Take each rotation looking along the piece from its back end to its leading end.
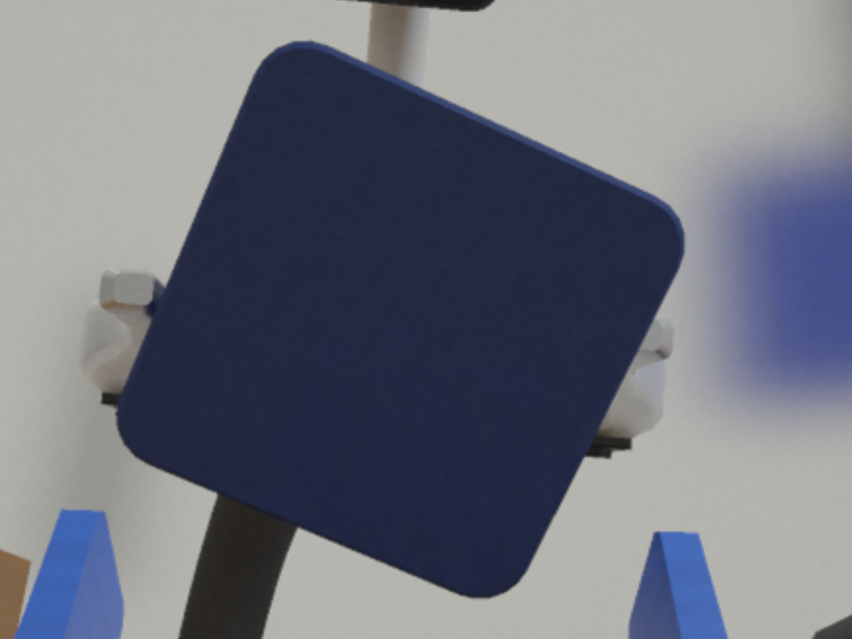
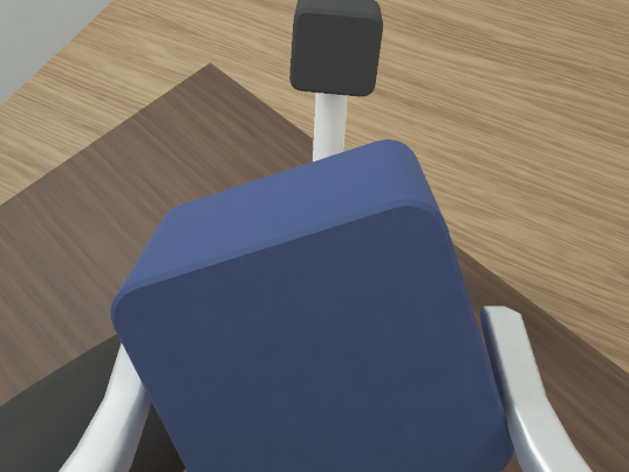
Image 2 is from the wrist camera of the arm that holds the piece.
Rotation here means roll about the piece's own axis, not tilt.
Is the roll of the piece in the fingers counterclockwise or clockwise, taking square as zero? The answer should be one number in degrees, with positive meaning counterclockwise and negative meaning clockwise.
18.9
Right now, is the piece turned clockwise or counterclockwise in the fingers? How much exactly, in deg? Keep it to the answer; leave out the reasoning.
18.9 degrees counterclockwise
